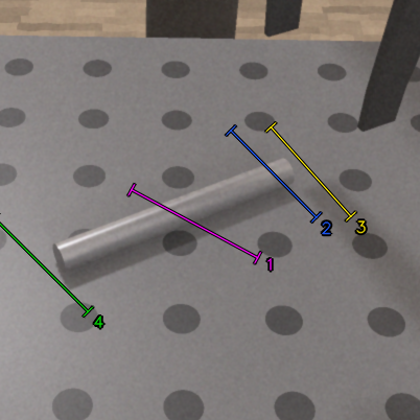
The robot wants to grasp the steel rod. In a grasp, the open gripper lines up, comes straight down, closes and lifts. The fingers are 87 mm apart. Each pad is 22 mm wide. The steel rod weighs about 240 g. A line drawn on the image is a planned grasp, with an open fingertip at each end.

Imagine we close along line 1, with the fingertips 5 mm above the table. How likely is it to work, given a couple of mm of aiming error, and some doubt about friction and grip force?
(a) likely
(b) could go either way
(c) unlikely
a
